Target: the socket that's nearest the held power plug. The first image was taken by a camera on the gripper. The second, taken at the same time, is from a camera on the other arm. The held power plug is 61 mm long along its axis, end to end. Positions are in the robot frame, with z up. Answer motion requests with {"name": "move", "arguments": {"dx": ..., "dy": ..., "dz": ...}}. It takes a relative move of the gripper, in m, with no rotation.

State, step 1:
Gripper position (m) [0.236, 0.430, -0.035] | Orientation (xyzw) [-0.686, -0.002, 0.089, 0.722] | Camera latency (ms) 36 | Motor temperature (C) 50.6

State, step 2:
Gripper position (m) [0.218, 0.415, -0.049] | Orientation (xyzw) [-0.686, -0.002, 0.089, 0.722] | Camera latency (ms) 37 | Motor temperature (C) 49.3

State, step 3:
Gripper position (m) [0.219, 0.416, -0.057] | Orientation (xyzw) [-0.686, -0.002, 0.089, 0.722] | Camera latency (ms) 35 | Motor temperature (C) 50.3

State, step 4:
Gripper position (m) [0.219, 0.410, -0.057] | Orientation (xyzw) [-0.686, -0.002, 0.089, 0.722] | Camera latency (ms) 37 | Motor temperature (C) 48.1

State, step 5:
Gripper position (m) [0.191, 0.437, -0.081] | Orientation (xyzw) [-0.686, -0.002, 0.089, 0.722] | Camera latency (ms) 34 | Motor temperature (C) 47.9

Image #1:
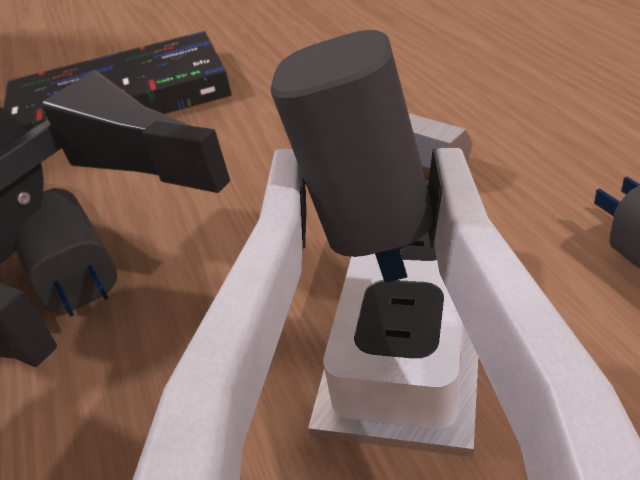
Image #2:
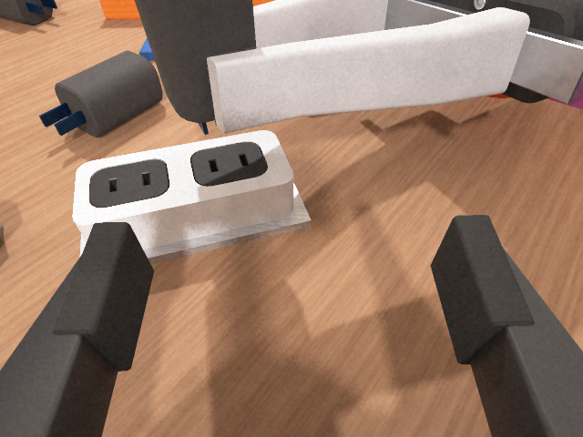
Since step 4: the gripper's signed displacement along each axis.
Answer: [-0.028, 0.027, -0.024]

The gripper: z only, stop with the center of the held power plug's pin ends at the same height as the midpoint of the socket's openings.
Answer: {"name": "move", "arguments": {"dx": 0.000, "dy": 0.000, "dz": -0.020}}
